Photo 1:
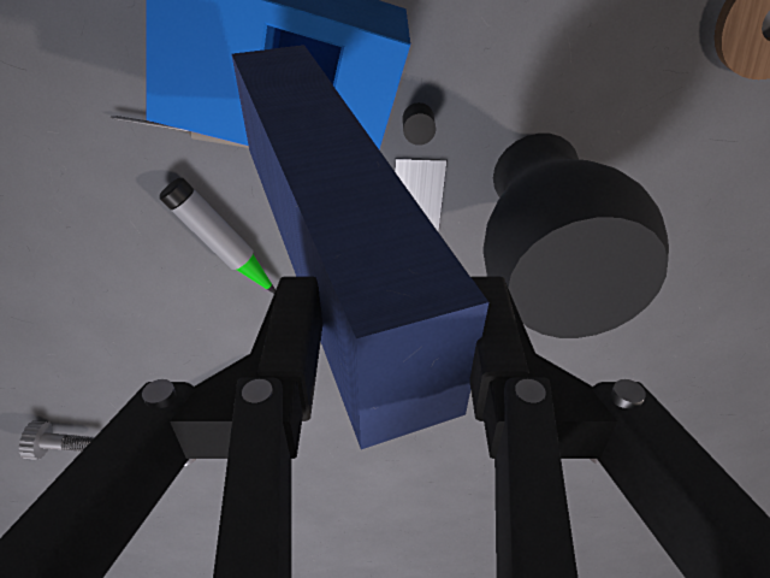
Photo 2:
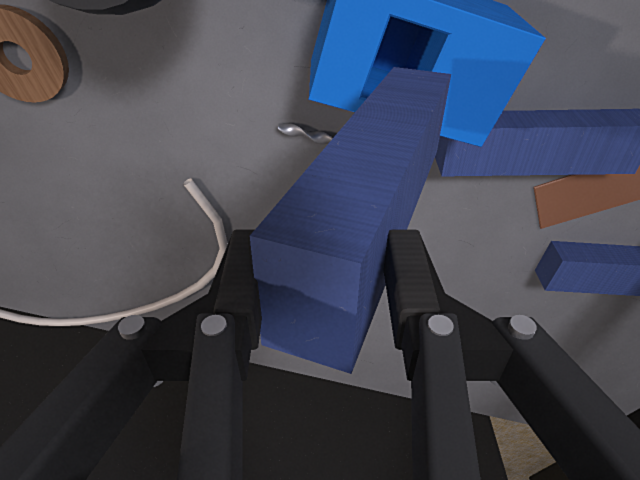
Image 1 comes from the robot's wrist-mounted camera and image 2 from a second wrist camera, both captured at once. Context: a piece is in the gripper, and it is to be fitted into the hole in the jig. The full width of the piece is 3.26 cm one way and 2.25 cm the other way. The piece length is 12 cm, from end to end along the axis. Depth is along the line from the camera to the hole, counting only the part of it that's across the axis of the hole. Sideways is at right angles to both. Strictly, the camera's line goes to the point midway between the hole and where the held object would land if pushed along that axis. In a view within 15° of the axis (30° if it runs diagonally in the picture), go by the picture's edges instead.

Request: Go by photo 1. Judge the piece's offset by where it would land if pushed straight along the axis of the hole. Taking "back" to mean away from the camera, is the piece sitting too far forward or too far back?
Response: too far forward
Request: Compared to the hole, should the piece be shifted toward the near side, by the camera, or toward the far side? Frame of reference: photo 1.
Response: Toward the far side, 5 mm.
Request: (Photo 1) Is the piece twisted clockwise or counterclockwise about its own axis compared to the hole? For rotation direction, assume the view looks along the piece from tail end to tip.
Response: Counterclockwise
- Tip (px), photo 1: [275, 100]
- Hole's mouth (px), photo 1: [295, 87]
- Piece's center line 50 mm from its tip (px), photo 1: [315, 178]
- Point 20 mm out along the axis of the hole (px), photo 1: [288, 107]
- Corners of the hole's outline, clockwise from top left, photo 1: [266, 25], [341, 47], [321, 140], [254, 123]
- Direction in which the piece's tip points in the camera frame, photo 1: [-0.35, -0.65, 0.67]
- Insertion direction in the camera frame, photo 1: [0.00, -0.64, 0.77]
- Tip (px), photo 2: [416, 110]
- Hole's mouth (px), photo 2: [403, 68]
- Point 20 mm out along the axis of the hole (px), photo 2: [409, 85]
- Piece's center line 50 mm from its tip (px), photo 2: [386, 163]
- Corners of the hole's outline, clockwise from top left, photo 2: [390, 16], [448, 35], [414, 112], [361, 97]
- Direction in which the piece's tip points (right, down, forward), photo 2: [0.35, -0.56, 0.75]
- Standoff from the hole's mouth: 31 mm
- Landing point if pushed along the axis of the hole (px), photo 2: [405, 81]
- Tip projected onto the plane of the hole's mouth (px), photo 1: [288, 70]
